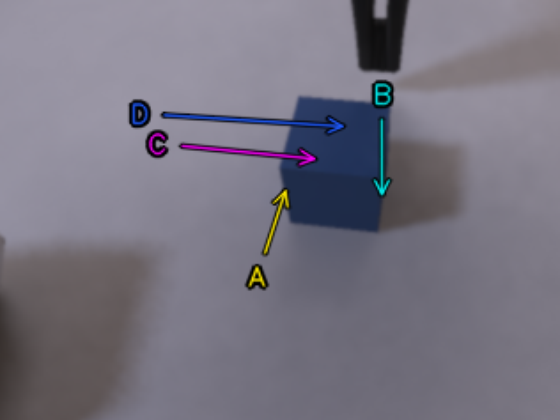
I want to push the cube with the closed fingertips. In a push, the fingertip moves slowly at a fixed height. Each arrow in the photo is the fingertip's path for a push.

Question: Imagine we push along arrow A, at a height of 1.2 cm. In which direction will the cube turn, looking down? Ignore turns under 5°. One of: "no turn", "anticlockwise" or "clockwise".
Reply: clockwise
